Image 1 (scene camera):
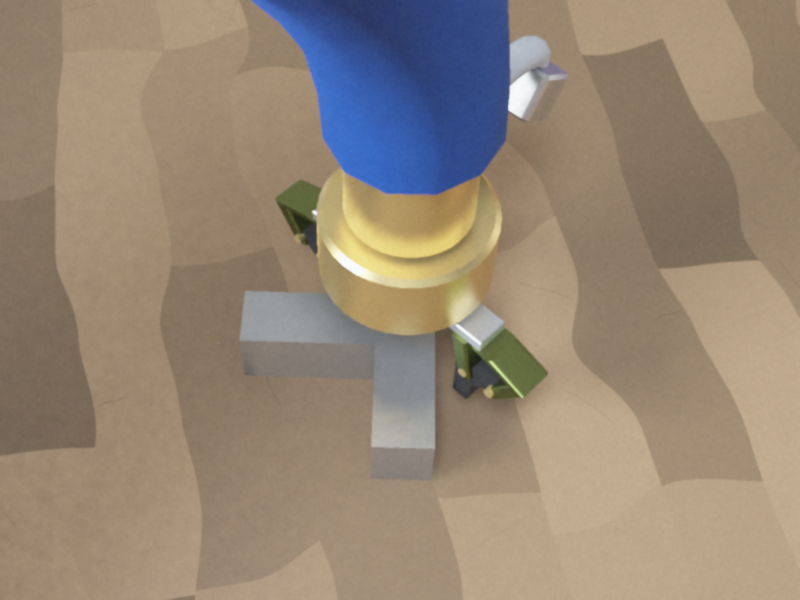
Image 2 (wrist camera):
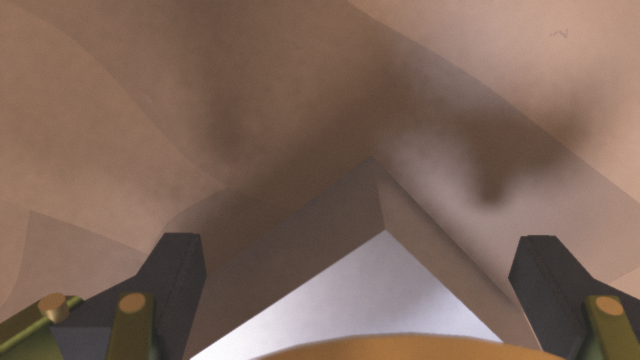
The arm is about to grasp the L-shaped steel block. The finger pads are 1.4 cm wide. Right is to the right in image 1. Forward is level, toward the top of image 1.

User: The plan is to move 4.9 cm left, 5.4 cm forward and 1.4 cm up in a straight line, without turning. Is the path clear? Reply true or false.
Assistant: false
